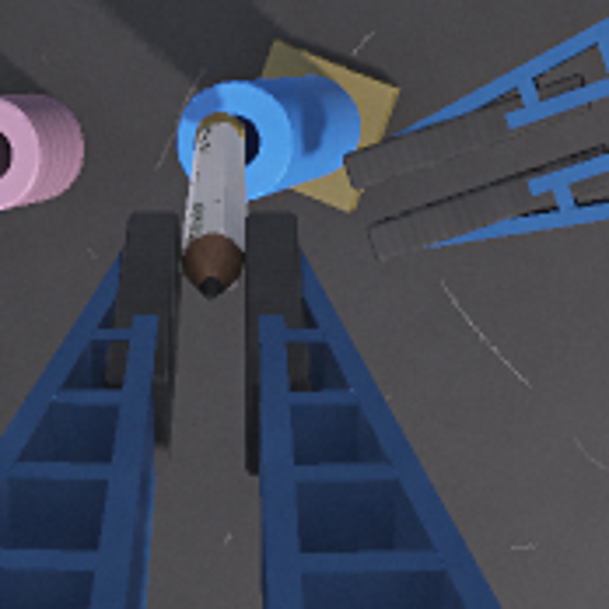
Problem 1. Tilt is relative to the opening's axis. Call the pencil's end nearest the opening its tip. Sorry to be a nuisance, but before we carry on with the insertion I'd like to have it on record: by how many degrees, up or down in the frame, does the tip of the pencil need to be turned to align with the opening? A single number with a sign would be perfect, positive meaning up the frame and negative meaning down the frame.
-11°

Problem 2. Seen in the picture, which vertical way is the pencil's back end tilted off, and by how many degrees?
Down, 11°

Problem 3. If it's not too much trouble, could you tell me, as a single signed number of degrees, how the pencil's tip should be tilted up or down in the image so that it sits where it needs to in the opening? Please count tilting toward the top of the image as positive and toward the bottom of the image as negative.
-11°

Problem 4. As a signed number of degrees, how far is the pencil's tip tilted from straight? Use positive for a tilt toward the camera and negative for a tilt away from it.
-14°

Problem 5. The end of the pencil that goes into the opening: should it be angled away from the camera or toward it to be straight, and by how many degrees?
Toward the camera, 14°

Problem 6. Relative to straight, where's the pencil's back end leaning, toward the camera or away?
It's leaning toward the camera.

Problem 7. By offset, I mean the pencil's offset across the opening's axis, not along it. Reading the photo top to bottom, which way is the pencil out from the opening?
Toward the top
